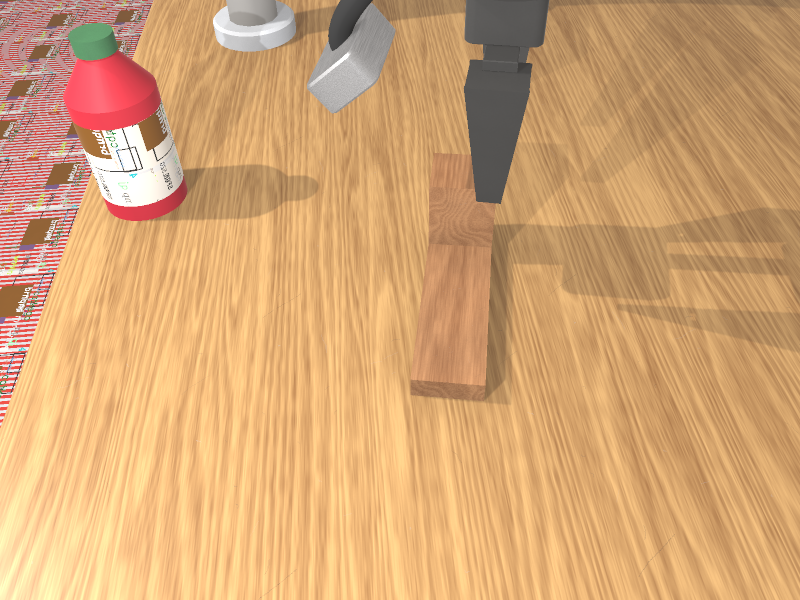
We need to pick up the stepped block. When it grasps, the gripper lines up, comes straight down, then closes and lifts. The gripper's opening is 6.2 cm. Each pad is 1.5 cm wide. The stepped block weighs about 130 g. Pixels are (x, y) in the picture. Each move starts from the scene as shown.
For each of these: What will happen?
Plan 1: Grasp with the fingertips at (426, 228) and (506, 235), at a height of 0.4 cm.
It's held firmly, and lifts cleanly.
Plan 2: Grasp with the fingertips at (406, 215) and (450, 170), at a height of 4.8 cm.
It slips out as the fingers close.
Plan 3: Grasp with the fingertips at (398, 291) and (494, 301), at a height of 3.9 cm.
The fingers miss it, and close on air.
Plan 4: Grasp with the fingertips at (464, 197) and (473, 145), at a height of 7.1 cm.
The fingers miss it, and close on air.
